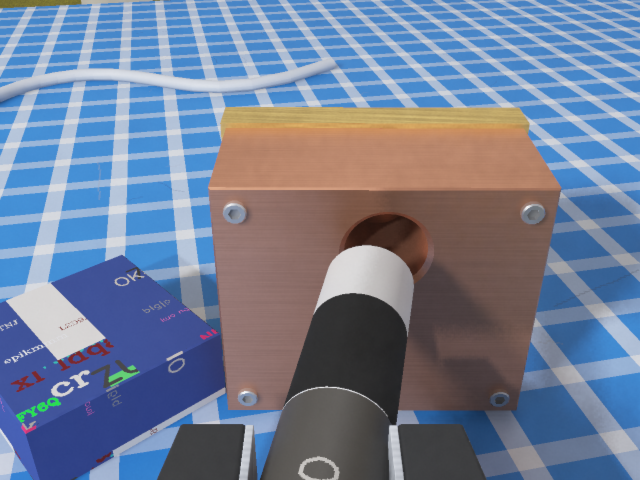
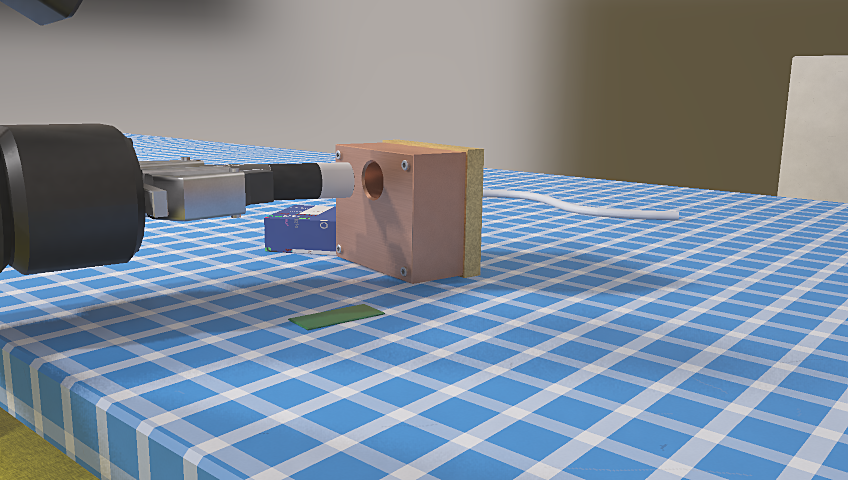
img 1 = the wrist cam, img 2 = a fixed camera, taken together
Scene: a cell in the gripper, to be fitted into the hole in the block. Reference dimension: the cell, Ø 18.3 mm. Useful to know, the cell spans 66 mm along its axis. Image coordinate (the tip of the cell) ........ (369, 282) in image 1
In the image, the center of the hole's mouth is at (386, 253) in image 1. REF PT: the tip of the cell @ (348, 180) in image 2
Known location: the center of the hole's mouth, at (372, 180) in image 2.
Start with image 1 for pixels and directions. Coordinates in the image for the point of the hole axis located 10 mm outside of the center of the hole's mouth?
(390, 278)
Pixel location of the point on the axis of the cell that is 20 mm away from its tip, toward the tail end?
(356, 341)
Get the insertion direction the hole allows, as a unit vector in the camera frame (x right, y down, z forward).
[0.00, -0.52, 0.85]
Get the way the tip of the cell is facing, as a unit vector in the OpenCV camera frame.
[0.19, -0.50, 0.84]
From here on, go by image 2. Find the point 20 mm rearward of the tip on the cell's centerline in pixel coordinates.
(311, 181)
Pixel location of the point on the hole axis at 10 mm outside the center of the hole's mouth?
(356, 181)
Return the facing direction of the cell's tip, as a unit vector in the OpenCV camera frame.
[0.90, -0.06, 0.43]
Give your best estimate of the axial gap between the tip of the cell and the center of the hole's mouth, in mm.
12
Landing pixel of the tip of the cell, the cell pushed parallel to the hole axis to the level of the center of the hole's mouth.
(367, 178)
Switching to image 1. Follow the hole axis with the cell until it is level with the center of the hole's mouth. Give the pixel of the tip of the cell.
(366, 252)
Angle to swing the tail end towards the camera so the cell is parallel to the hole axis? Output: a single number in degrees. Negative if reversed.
-2
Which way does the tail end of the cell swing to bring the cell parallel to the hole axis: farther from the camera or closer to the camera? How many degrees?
2 degrees farther
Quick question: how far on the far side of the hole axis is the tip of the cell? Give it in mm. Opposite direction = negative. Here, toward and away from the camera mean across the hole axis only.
-1
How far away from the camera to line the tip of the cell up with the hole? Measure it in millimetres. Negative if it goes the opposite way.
1
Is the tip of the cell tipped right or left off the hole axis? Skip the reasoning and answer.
right
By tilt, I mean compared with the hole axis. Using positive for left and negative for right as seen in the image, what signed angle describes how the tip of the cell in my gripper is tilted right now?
-10°
